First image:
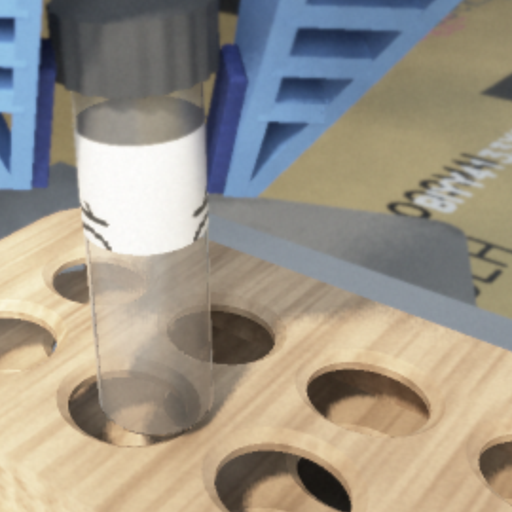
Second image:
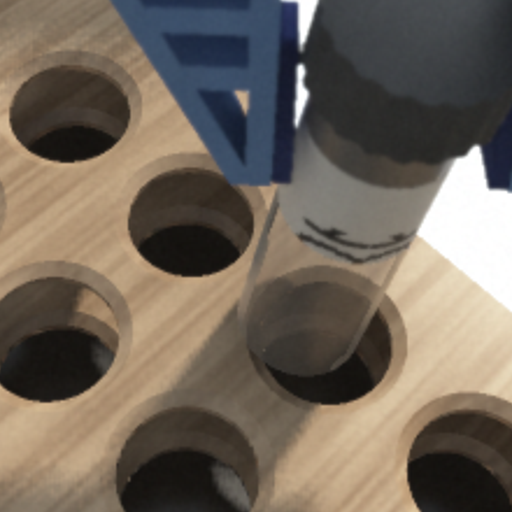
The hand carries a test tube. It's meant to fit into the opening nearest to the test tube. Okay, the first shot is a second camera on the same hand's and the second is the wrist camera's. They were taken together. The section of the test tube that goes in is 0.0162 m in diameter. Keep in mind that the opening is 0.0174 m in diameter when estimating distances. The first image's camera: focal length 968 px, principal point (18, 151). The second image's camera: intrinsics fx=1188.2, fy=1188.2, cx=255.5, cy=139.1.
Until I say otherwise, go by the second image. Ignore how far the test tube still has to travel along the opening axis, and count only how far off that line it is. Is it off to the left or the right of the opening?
left
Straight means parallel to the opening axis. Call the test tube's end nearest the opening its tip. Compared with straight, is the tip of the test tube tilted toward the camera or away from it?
The tip is tilted 3° toward the camera.
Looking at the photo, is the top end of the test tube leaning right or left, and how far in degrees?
Right, 5°
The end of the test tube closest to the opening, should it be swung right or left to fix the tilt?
It should be swung right.
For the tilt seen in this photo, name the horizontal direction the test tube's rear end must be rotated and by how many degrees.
Left, 5°
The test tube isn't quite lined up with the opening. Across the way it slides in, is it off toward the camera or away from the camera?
away
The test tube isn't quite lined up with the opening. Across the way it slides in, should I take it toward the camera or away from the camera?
toward
